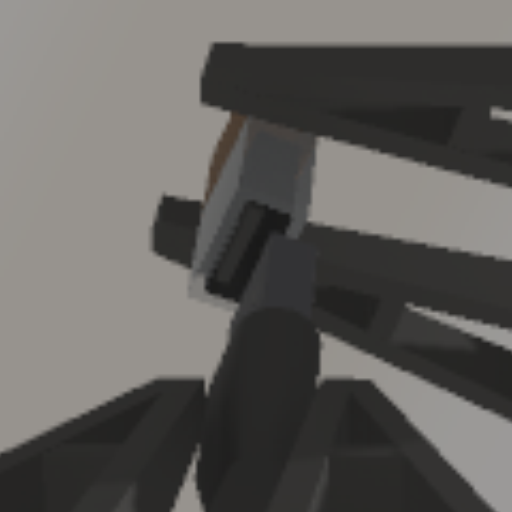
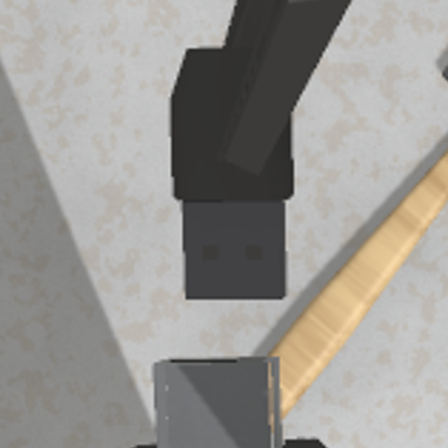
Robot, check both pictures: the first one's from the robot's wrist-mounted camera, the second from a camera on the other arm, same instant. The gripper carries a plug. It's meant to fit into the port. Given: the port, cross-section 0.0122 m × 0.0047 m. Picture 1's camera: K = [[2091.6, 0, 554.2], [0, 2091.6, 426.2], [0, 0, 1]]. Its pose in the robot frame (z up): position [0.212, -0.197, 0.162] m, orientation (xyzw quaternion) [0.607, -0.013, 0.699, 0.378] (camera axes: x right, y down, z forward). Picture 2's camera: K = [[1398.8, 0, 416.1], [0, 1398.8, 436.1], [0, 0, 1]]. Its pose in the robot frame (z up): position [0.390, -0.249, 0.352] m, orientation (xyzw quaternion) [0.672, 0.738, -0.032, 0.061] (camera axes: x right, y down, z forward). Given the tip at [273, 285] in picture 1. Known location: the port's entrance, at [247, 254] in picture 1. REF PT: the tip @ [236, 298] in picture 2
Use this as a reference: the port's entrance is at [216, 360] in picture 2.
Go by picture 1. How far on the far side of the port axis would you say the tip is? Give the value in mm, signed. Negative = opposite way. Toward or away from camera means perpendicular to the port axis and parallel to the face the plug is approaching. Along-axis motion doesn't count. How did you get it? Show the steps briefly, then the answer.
Picture 1: tip at [273, 285], port at [247, 254]
Picture 2: tip at [236, 298], port at [216, 360]
Let g be the gap along the axis, d the offset away from picture 1's camera, and s the offset to the right in picture 1
s ≈ 2.8 mm
In picture 1 it looks 2.5 mm out along the axis: 0.6 g + 0.8 d - 0.01 s = 2.5
In picture 2 it looks 7.4 mm out along the axis: 1.0 g - 0.09 s = 7.4
Solving: g = 7.7 mm, d = -2.6 mm
Answer: -2.6

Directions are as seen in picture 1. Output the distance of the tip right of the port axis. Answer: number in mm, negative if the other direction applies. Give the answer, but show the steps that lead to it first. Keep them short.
Tip at [273, 285], port at [247, 254]
Gap along the axis ≈ 7.7 mm
Pushed straight in, it lands at [279, 237]
Its miss has a component of 29.3 px right
Scale that way ≈ 10.45 px/mm
Offset = 29.3 / 10.45 = 2.8 mm
Answer: 2.8

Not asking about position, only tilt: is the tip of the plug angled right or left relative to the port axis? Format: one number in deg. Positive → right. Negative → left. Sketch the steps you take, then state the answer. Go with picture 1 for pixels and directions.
Tip at [273, 285]
20 mm back along its center line: [257, 424]
If it were straight, that would be at [255, 426]
The difference has a component of 1.8 px right
At about 11.68 px/mm, that's 1.8 / 11.68 = 0.2 mm
Its rear end leans asin(0.2 / 20) = 1° that way, so its tip points left
Answer: -1

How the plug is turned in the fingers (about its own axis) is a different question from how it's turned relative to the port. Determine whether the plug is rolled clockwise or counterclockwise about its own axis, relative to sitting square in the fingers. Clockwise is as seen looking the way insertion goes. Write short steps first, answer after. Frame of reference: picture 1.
Across its tip, its midline runs from [250, 278] to [295, 293]
Square in the fingers, that would run from [249, 285] to [297, 285]
So it's rolled about 24° clockwise
Answer: Clockwise

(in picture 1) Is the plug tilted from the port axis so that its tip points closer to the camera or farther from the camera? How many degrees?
1° farther
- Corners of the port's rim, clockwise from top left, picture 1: [247, 198], [293, 216], [247, 307], [202, 291]
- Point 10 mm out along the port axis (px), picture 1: [238, 318]
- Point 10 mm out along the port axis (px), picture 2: [213, 280]
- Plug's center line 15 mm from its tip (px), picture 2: [232, 174]
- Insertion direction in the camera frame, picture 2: [0.03, 0.99, 0.15]
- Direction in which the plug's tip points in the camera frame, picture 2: [0.01, 0.99, 0.15]
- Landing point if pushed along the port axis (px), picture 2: [239, 361]
